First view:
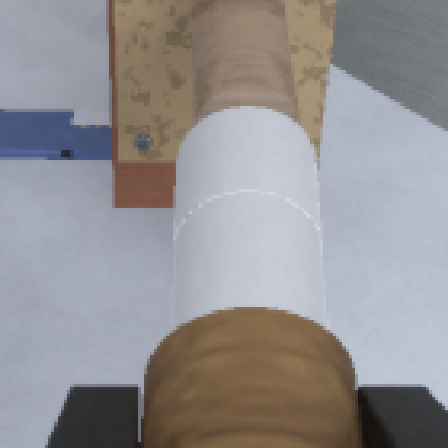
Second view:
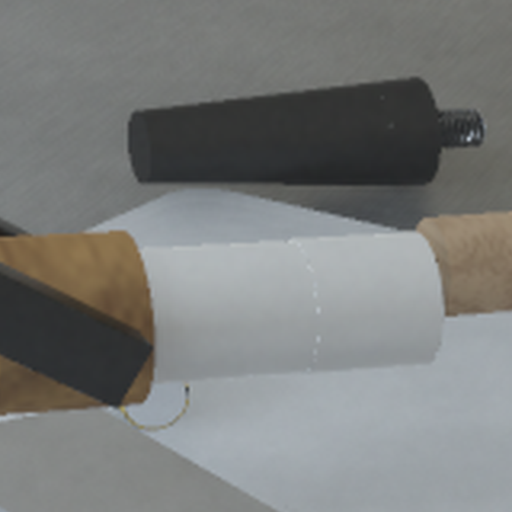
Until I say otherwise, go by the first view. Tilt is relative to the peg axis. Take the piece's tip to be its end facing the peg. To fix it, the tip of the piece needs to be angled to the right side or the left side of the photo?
It needs to be angled to the left side.

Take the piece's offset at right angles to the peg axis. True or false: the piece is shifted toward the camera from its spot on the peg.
False

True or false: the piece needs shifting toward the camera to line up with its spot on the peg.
True

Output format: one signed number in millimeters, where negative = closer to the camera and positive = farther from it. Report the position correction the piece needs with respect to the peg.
-5.6
